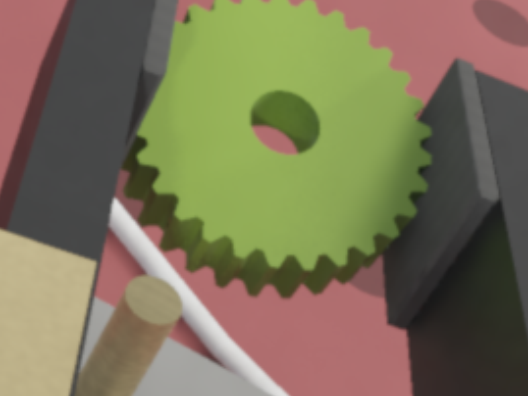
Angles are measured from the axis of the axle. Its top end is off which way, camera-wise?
Toward the camera.

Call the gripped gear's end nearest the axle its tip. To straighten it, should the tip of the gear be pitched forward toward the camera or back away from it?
The tip should be pitched forward toward the camera.

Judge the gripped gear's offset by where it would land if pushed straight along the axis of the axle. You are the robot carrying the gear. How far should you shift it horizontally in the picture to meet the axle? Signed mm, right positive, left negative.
-2.8 mm
